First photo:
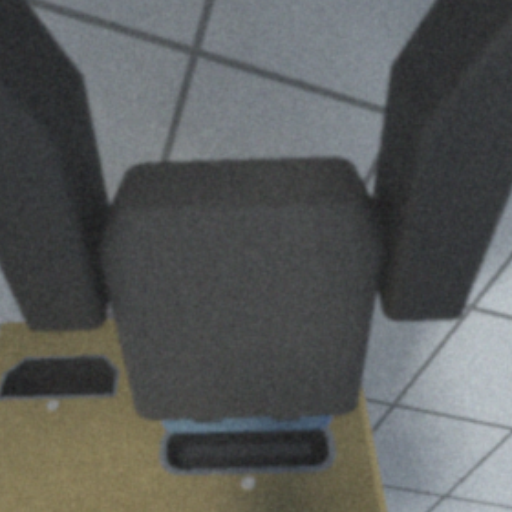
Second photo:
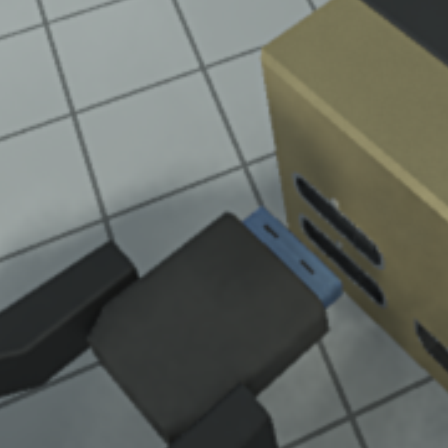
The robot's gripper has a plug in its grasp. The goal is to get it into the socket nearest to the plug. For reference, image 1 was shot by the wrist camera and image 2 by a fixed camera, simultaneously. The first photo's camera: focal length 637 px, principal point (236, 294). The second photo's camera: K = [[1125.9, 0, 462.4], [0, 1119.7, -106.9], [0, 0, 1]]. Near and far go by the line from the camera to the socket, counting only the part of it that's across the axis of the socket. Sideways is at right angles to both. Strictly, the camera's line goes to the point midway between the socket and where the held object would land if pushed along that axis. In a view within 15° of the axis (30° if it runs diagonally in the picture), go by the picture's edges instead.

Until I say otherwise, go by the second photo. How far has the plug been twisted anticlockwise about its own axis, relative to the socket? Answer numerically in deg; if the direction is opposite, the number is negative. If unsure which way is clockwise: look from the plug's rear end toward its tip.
0

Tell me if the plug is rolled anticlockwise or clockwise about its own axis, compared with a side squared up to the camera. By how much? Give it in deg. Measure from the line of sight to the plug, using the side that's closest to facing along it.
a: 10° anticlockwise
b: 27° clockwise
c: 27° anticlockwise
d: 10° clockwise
c

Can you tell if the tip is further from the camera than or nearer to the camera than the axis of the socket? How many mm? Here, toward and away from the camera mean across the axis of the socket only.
0.3 mm nearer

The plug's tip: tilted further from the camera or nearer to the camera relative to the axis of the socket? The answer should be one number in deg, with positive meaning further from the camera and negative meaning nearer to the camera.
0
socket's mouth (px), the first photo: (247, 447)
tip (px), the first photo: (246, 412)
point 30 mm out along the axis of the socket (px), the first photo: (243, 320)
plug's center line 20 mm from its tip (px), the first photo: (244, 322)
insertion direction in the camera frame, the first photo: [0.03, 0.73, 0.68]
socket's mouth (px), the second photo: (337, 220)
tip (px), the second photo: (301, 249)
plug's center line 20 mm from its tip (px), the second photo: (224, 313)
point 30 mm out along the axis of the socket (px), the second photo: (224, 315)
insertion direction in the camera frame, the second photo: [0.69, -0.47, 0.55]
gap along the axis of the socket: 10.0 mm
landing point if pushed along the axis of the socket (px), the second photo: (337, 219)
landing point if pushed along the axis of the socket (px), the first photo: (247, 448)
